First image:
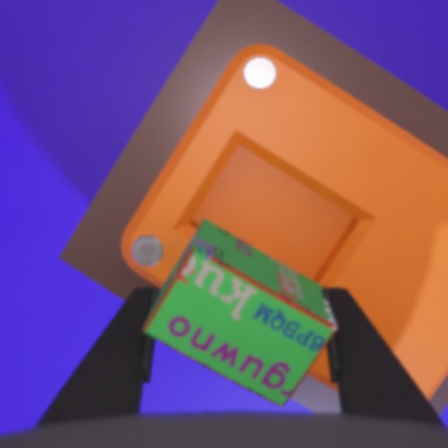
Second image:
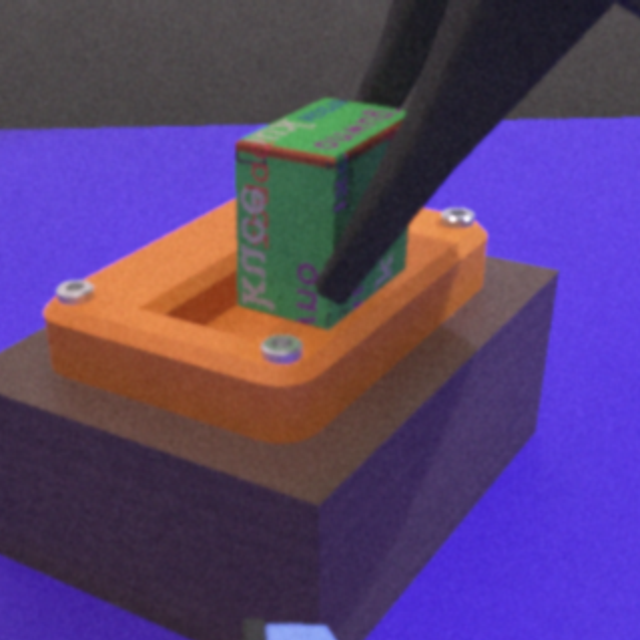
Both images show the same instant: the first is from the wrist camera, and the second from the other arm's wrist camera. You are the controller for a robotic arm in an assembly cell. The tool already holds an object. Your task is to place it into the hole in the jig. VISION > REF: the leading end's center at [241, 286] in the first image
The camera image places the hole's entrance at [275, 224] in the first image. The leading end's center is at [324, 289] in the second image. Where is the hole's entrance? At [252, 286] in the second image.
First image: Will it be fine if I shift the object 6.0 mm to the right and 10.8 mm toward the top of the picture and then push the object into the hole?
Yes. It's already straight, so go ahead.
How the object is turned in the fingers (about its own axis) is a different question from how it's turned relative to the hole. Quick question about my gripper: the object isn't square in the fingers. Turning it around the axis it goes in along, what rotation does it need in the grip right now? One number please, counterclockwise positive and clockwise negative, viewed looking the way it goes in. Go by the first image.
31°
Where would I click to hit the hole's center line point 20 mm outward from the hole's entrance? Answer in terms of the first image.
[281, 246]
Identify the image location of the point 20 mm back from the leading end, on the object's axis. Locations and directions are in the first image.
[239, 324]
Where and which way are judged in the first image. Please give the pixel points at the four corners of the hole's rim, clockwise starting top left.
[239, 145], [361, 221], [309, 300], [187, 226]
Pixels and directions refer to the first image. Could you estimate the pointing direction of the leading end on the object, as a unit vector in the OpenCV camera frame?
[0.01, -0.02, 1.00]
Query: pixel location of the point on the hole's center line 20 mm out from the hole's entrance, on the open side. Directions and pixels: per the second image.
[247, 154]
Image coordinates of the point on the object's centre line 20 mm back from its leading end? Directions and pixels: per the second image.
[328, 151]
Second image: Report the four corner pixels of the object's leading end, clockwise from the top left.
[242, 307], [320, 253], [401, 272], [328, 330]
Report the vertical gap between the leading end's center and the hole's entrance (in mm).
1.9 mm
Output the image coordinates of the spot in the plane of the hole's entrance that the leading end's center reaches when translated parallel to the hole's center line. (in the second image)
[324, 301]
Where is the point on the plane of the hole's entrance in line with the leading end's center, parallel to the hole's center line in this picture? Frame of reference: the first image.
[241, 284]
